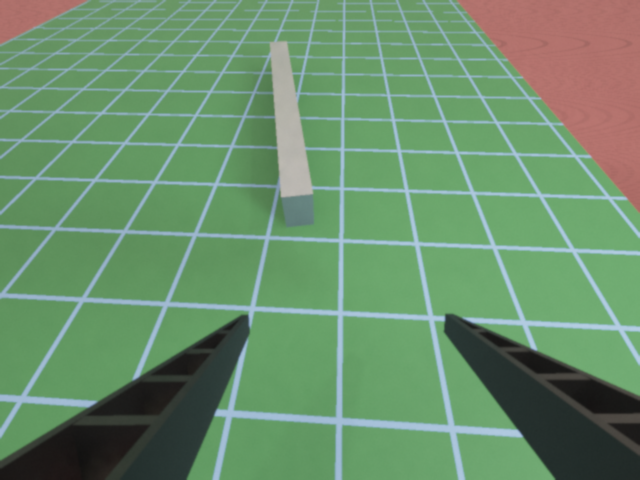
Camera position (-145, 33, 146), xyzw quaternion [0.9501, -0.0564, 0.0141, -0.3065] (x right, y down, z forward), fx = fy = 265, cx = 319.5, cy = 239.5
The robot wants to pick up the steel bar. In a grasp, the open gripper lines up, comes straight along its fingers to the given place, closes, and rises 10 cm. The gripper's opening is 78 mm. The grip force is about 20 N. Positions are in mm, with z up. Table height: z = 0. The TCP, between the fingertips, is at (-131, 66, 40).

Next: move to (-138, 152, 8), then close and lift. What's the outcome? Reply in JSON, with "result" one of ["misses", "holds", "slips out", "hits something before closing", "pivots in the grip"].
{"result": "pivots in the grip"}
